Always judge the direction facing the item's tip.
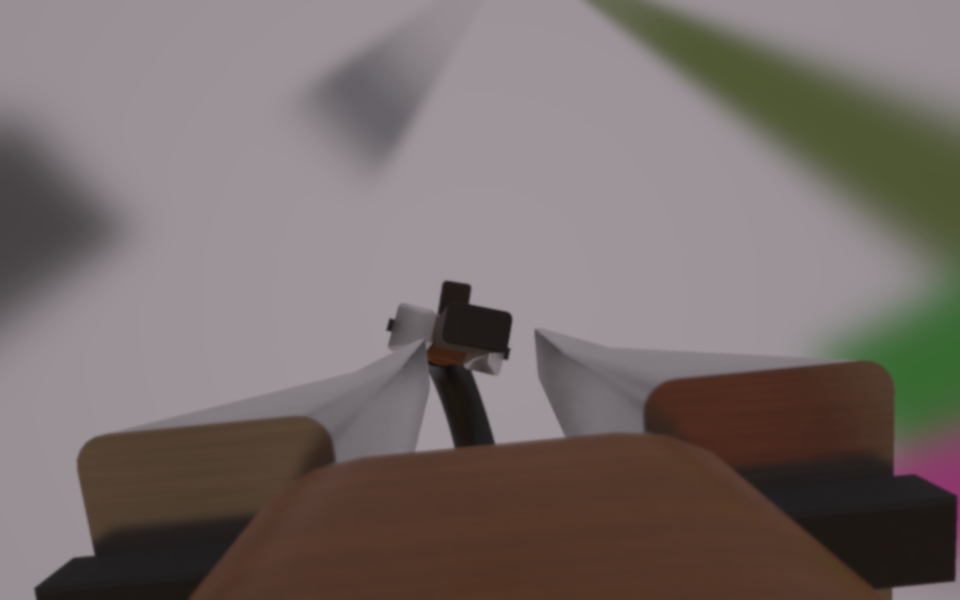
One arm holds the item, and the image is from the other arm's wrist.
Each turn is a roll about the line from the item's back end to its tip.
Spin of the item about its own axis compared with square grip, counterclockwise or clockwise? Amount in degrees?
3° counterclockwise
